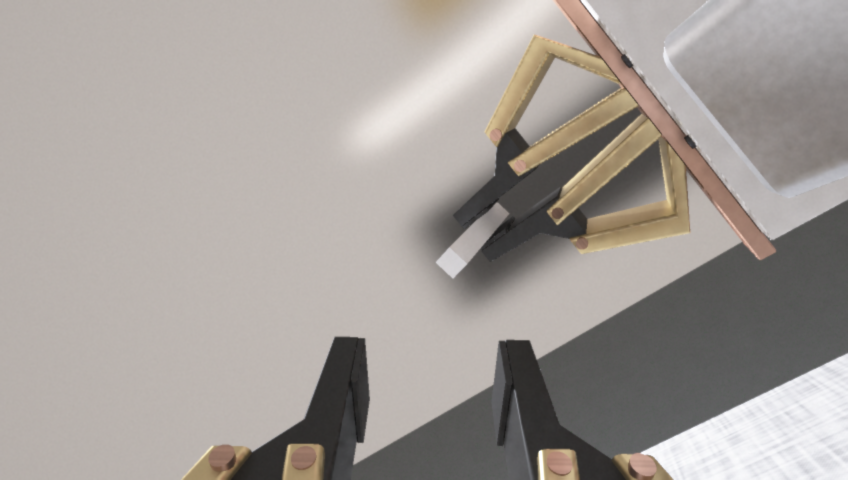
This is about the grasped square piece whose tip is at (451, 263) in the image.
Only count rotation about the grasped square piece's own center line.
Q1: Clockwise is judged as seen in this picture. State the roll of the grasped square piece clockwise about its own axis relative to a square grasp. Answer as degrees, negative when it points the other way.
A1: -10
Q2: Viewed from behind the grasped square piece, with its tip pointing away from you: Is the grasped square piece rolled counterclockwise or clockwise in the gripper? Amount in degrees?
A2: clockwise, 10°
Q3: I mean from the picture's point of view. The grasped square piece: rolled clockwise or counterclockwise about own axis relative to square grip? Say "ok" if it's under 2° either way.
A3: counterclockwise
